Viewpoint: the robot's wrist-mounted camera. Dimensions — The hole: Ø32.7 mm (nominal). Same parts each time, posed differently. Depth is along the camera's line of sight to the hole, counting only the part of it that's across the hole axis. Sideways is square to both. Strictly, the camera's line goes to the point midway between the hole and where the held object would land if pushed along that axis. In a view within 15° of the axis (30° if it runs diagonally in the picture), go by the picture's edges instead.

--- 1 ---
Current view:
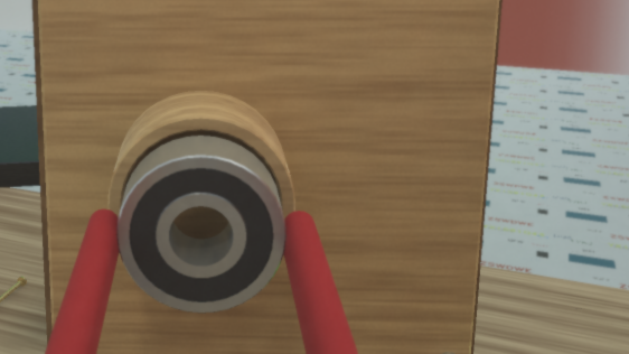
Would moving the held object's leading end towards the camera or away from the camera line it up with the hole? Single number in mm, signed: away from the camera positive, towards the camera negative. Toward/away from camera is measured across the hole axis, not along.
0.0

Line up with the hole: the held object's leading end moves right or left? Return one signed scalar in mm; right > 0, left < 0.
0.0

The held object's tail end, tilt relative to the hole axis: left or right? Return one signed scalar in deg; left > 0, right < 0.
0
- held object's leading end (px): (201, 211)

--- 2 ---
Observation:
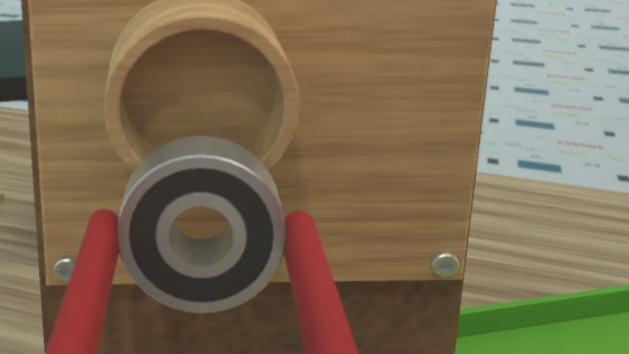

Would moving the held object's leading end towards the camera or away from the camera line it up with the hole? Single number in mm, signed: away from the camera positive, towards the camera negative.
-21.1

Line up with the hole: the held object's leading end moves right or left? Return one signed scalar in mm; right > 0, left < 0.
2.7

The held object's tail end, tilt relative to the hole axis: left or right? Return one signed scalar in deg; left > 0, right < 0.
2
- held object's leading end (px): (201, 211)

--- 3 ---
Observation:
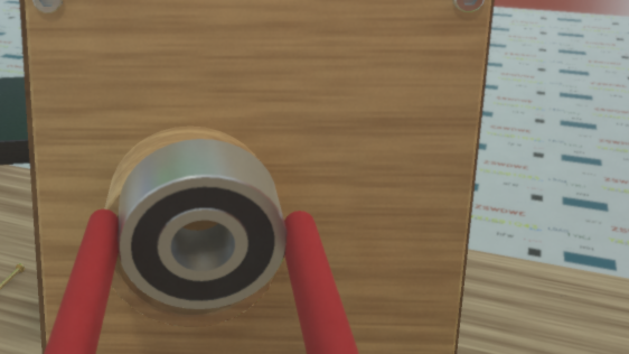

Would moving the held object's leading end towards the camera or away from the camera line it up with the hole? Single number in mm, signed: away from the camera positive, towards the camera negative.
11.6

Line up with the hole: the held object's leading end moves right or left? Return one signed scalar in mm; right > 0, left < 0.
-1.6

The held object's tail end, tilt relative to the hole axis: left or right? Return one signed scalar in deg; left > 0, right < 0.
-5
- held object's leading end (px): (198, 206)

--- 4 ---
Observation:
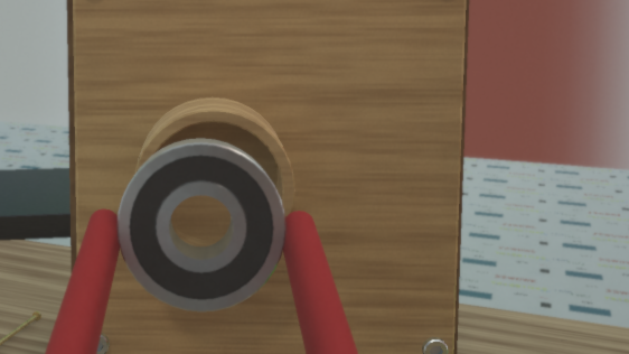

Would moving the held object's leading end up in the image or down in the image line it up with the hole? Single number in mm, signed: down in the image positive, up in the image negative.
1.6

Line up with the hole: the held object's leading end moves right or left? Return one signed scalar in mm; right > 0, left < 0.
3.2

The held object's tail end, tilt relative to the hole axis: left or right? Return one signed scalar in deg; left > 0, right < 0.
0
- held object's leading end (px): (200, 216)

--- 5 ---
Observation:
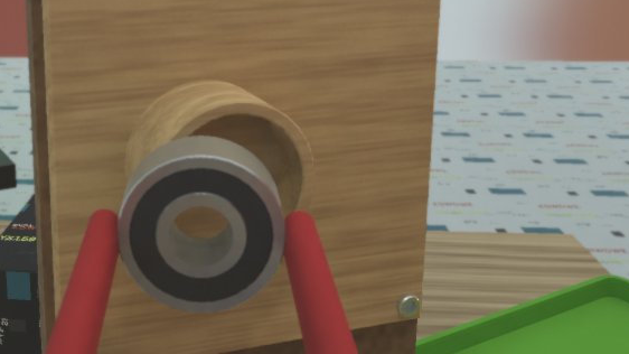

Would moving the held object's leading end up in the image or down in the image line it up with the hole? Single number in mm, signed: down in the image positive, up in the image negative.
-0.5

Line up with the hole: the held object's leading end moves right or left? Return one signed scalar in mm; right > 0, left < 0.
11.2

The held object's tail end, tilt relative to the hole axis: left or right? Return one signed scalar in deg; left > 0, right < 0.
19
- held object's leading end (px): (201, 211)

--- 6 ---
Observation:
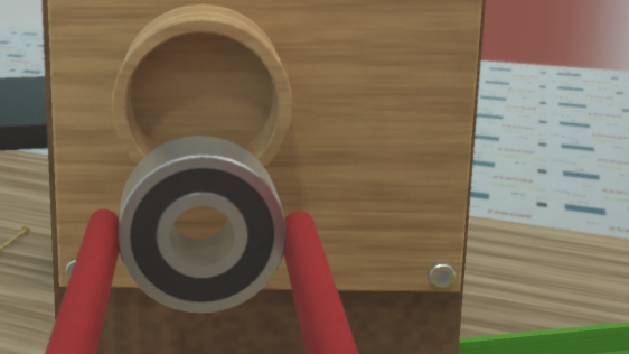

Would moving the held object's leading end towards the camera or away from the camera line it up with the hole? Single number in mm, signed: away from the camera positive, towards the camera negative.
-18.1

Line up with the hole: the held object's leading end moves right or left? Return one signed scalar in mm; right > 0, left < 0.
0.5

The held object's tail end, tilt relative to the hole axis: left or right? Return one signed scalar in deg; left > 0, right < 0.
-3
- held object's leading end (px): (199, 211)

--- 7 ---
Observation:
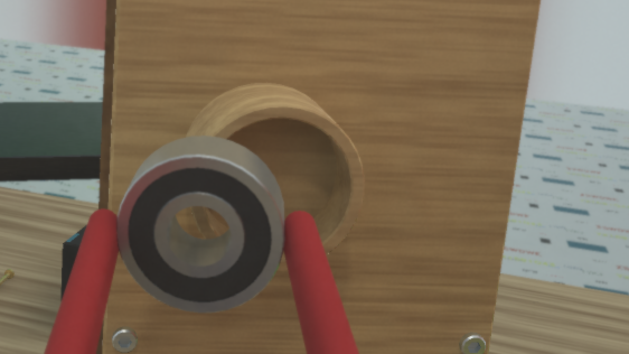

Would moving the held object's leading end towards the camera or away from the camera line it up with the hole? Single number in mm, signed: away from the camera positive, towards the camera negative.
7.2

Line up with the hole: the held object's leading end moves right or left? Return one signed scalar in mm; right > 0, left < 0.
15.8

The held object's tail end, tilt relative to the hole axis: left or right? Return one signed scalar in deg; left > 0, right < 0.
11
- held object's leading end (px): (204, 211)

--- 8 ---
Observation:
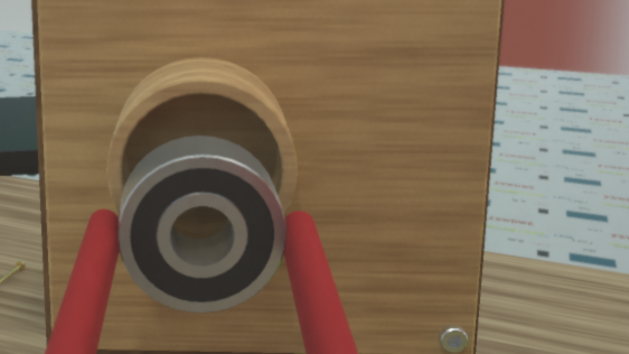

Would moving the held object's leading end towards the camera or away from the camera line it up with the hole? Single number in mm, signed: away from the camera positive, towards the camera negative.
-8.0

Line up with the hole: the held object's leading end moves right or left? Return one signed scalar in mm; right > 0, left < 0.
0.5

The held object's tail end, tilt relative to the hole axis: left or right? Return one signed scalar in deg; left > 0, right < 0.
-3
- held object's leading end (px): (199, 211)
